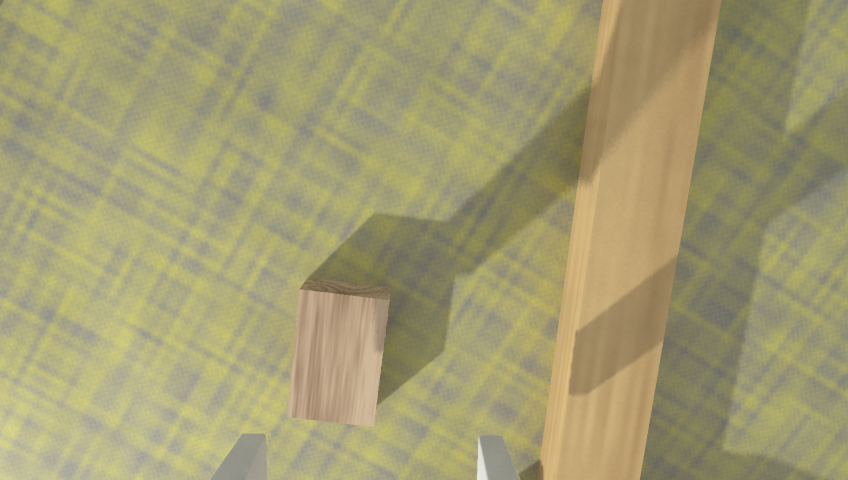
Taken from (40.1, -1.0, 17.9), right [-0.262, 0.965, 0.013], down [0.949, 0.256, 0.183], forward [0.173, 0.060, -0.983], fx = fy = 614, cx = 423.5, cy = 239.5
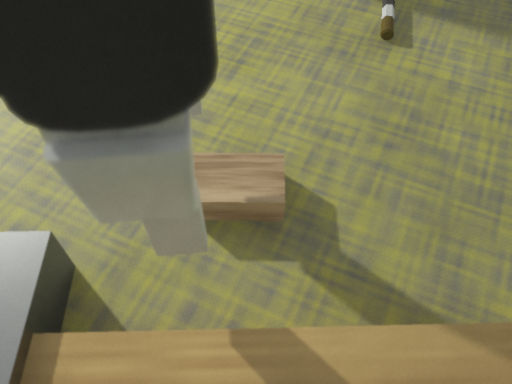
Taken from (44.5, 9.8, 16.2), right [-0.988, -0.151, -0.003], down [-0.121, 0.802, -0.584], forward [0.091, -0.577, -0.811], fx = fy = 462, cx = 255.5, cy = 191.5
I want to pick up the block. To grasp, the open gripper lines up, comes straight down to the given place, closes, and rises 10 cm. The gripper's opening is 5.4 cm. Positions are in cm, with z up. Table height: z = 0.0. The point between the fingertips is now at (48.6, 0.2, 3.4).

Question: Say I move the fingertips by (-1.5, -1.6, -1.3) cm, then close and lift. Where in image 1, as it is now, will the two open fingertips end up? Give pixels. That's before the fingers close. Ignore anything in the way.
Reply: (232, 372) and (432, 374)

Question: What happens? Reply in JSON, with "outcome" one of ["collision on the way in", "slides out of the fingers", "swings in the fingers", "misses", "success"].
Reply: {"outcome": "misses"}

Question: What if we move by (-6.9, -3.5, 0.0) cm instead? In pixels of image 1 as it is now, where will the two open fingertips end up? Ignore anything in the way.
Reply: (183, 164) and (415, 167)

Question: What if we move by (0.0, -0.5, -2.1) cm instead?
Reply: (265, 418) and (452, 420)

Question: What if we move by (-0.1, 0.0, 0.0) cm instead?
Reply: (267, 457) and (479, 459)
